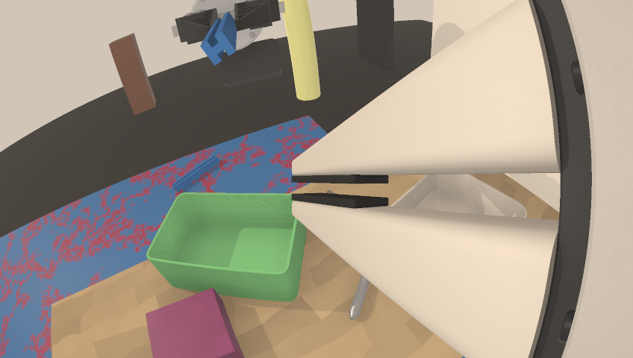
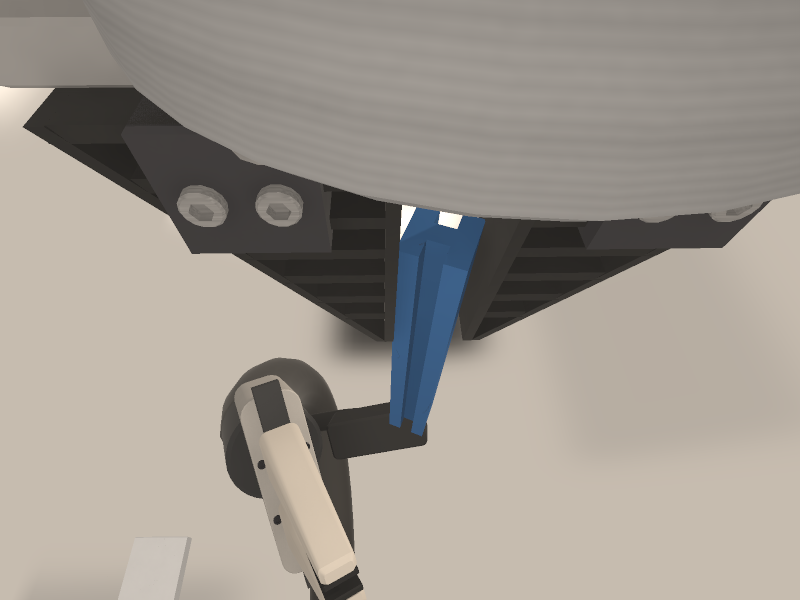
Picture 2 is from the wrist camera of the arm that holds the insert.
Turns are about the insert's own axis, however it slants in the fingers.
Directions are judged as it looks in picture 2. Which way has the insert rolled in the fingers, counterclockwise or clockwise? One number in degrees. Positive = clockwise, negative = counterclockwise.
22

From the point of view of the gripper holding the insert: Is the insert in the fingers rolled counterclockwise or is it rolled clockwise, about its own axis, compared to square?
clockwise
